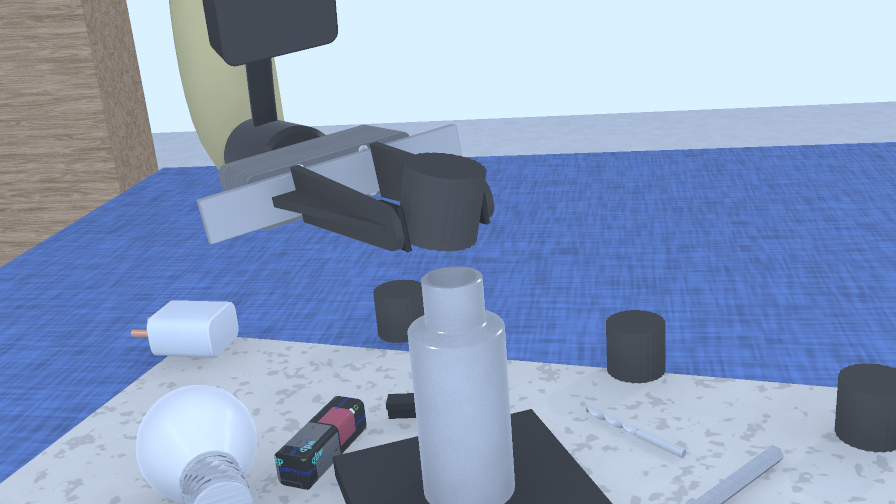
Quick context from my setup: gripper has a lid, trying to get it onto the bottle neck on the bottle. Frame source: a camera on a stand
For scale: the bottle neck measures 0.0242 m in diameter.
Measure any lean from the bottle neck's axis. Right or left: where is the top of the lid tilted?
right
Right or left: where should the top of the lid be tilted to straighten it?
left
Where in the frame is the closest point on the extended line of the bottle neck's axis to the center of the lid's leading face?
[448, 237]
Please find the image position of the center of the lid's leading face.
[437, 235]
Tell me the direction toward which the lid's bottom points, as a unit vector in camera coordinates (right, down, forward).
[-0.12, 0.91, 0.39]
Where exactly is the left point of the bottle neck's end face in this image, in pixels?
[422, 279]
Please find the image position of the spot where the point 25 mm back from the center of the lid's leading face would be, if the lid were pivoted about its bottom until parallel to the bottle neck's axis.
[431, 173]
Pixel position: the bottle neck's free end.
[451, 277]
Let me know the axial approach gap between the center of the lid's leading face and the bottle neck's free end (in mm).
16.7 mm
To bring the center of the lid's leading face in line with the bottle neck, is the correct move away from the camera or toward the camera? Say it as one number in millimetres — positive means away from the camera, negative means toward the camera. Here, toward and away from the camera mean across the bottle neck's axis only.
-3.5
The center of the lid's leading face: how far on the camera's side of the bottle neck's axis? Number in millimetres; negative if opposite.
-3.5
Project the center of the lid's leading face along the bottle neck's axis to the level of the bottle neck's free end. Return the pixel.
[440, 274]
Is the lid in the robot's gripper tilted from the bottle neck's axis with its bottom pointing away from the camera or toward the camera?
away
